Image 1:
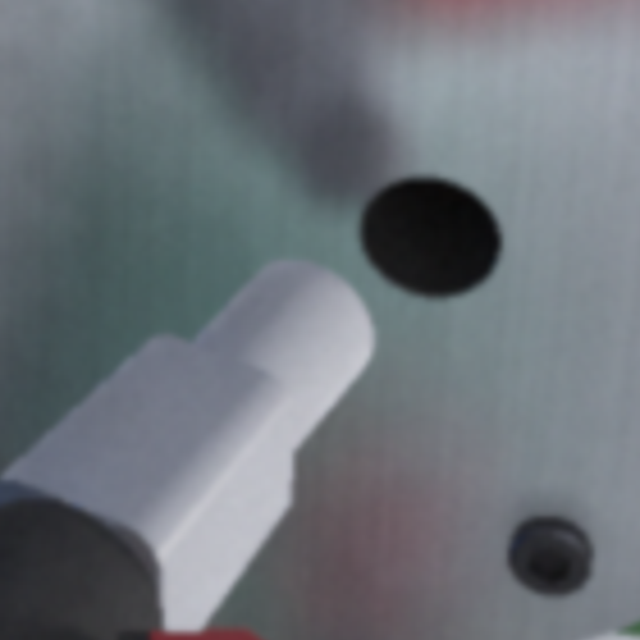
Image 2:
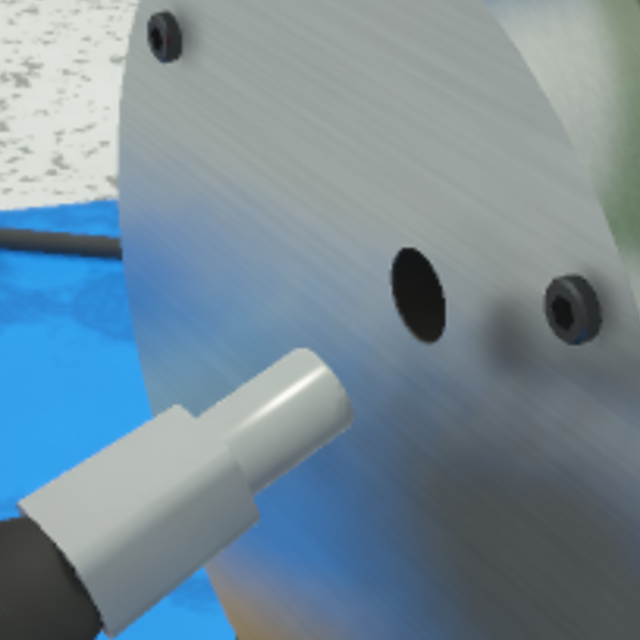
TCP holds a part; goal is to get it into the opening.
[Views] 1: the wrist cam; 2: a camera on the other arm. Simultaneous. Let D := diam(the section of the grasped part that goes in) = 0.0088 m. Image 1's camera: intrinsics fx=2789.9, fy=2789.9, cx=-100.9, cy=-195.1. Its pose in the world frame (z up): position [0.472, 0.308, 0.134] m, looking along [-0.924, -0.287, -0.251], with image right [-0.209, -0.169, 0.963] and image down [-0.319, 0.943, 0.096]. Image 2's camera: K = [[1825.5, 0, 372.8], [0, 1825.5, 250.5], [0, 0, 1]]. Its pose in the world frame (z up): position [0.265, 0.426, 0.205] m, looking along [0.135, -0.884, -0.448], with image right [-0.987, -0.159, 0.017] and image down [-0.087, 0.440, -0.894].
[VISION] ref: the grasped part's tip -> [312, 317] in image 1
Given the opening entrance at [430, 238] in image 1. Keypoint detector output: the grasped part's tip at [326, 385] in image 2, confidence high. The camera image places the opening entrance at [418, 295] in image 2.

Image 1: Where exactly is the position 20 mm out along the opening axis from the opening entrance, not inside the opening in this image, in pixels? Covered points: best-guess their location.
[396, 411]
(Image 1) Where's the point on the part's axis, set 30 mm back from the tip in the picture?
[66, 596]
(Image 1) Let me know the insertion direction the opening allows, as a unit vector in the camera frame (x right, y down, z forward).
[0.27, -0.38, 0.88]
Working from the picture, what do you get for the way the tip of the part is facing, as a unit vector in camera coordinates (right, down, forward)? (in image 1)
[0.57, -0.39, 0.73]
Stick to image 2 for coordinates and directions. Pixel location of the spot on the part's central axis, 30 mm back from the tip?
[56, 576]
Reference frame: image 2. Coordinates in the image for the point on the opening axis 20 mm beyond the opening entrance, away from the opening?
[230, 349]
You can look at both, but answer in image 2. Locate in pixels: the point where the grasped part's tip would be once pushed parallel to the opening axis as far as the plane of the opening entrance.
[419, 357]
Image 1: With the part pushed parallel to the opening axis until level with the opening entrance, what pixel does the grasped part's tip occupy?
[333, 232]
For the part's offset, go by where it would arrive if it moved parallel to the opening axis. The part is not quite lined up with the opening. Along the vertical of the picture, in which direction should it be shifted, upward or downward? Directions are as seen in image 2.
Upward
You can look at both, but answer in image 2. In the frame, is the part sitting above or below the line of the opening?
Below
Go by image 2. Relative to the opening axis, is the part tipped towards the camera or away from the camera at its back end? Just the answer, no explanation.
Away
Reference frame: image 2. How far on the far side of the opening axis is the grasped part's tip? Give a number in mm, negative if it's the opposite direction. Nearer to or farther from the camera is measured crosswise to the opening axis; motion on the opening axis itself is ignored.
3.1
